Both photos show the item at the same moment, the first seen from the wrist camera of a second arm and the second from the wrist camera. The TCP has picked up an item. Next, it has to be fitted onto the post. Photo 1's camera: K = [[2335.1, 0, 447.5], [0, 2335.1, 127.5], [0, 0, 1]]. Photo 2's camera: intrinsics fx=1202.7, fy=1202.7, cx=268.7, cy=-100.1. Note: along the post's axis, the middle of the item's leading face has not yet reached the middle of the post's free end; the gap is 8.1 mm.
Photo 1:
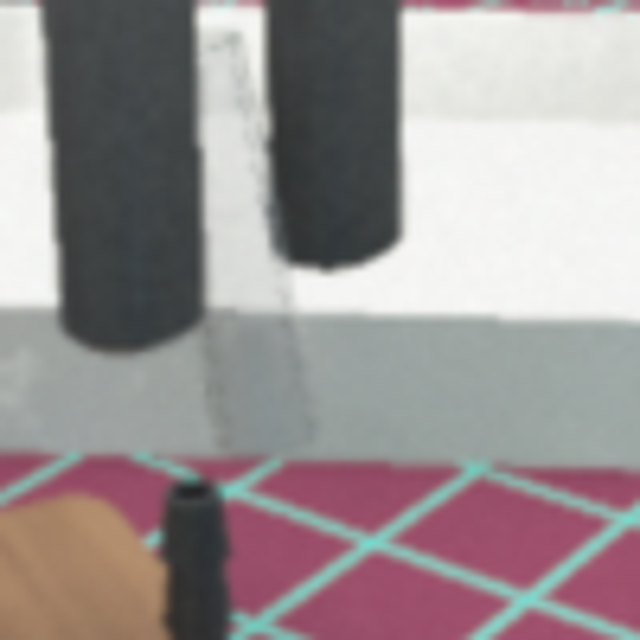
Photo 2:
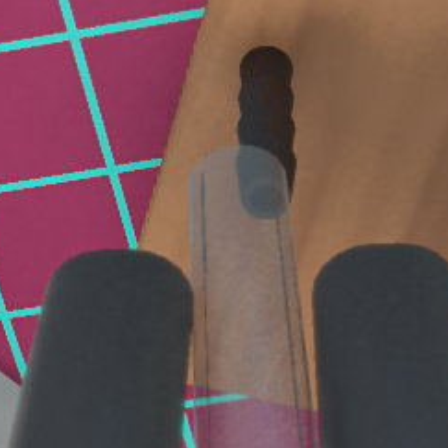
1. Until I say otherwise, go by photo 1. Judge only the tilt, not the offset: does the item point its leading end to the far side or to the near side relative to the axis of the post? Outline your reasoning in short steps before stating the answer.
If it were straight, the item would be seen about 62° from end-on
It's seen about 68° from end-on
Its back end leans 68 - 62 = 6° to the far side, so its leading end points to the near side
Answer: Near side
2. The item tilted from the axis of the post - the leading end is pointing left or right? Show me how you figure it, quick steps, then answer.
Leading end at [269, 435]
30 mm back along its center line: [206, 135]
If it were straight, that would be at [260, 138]
The difference has a component of 53.3 px left
At about 11.07 px/mm, that's 53.3 / 11.07 = 4.8 mm
Its back end leans asin(4.8 / 30) = 9° that way, so its leading end points right
Answer: Right
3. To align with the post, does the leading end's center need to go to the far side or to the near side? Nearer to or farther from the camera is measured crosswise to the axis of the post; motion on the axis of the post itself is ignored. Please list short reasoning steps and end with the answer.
Photo 1: leading end at [269, 435], post at [192, 491]
Photo 2: leading end at [237, 179], post at [266, 198]
Let g be the gap along the axis, d the offset away from photo 1's camera, and s the offset to the right in photo 1
s ≈ 7.5 mm
In photo 1 it looks 4.8 mm out along the axis: 0.88 g + 0.48 d - 0.01 s = 4.8
In photo 2 it looks -3.0 mm across the axis (right is positive): -0.62 d - 0.79 s = -3.0
Solving: g = 8.1 mm, d = -4.7 mm
Answer: Far side
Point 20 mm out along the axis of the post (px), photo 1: [184, 304]
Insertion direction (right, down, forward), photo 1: [0.00, 0.94, 0.35]
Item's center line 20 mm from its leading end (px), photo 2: [248, 338]
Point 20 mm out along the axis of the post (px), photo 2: [266, 321]
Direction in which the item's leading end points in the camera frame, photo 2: [-0.07, -0.52, 0.85]
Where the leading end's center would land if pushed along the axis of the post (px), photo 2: [239, 136]
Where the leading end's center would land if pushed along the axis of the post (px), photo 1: [271, 511]
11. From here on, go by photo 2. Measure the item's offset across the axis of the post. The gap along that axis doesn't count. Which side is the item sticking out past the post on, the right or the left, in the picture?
left
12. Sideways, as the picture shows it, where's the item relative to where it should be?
Too far left
